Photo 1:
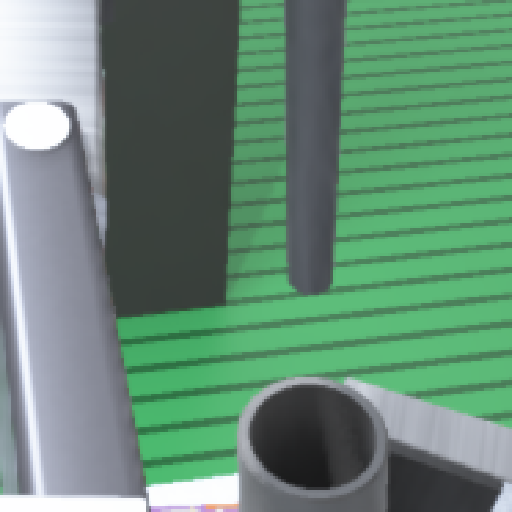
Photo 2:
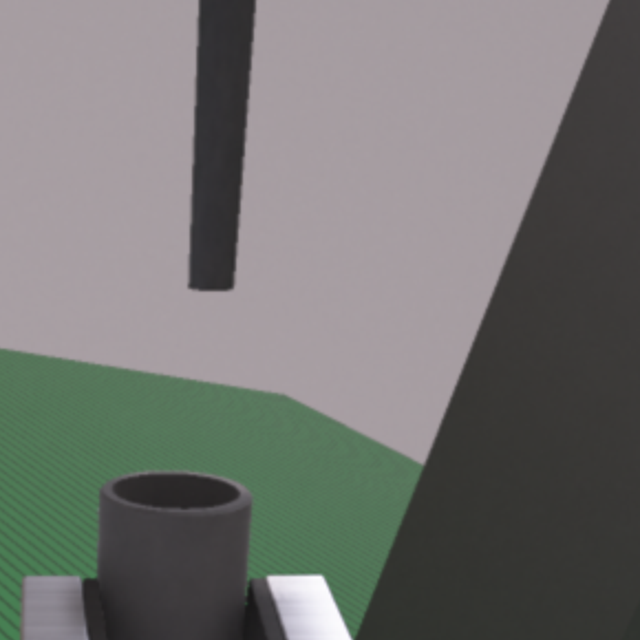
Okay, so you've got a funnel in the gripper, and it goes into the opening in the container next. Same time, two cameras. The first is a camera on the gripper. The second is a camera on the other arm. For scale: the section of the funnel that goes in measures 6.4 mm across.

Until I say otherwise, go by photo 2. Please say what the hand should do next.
It's lined up and straight, so guide it straight in.
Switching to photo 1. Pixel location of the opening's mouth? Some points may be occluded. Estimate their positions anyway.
[312, 435]
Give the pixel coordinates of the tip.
[310, 277]
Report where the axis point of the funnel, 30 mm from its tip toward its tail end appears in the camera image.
[313, 76]
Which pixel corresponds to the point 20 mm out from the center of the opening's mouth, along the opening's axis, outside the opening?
[314, 319]
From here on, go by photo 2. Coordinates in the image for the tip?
[211, 287]
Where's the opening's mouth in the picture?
[175, 490]
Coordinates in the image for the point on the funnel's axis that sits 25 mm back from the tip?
[224, 51]
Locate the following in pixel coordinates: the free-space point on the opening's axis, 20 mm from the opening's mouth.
[184, 319]
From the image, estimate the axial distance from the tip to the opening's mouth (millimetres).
23.3 mm
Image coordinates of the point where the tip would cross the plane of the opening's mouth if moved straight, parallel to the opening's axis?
[199, 487]
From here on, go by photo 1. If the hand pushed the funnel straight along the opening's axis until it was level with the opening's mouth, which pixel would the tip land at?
[308, 413]
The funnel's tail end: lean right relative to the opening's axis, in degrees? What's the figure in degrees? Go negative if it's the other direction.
0
